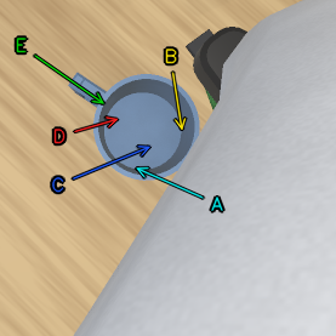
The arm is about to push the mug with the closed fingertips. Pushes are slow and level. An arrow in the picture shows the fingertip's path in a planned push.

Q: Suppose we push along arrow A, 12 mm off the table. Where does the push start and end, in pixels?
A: From [202, 197] to [137, 168]

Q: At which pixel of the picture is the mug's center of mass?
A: [137, 125]

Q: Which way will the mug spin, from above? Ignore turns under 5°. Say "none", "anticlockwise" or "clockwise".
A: clockwise
